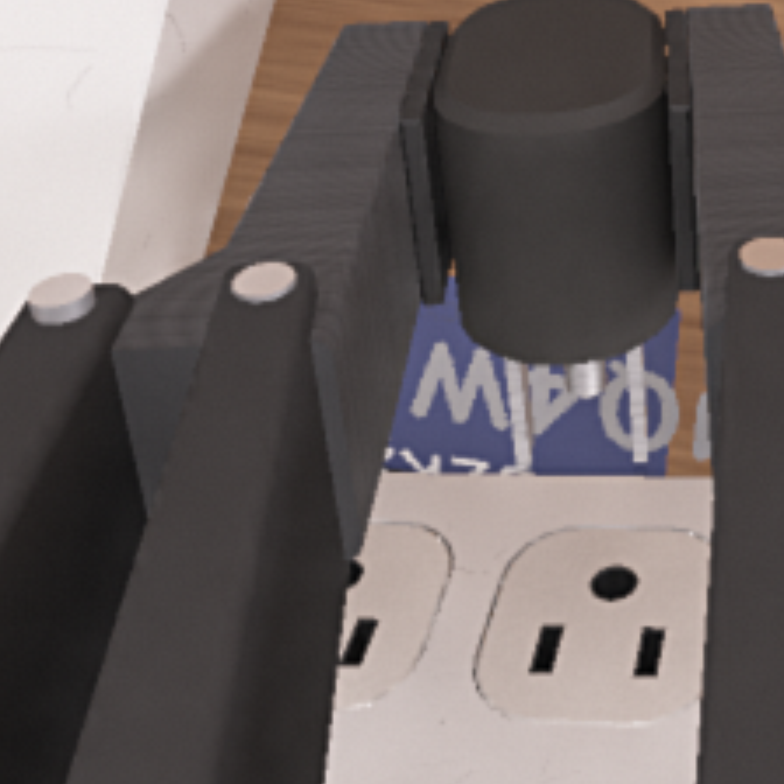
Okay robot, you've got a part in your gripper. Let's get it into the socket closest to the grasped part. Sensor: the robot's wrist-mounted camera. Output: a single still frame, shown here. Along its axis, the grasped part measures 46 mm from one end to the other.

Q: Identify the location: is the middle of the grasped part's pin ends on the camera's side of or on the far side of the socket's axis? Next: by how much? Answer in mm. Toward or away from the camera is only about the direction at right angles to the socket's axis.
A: Camera's side, 4.6 mm
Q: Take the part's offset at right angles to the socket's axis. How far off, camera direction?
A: 4.6 mm too close to the camera.
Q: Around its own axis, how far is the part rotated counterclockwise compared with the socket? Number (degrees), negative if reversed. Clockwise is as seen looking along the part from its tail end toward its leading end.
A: 9
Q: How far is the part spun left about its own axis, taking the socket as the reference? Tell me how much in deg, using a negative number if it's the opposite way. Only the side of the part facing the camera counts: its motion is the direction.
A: -9
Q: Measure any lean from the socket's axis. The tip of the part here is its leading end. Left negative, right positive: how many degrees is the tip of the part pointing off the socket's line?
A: -3°
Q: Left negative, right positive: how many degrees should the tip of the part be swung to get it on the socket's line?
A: 3°
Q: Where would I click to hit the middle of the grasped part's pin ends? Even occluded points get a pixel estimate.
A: x=585, y=419
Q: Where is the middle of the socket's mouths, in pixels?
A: x=605, y=618
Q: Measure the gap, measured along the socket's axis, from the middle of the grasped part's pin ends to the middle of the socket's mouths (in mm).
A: 33.7 mm
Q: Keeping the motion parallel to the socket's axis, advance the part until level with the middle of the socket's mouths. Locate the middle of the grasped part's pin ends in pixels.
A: x=618, y=644
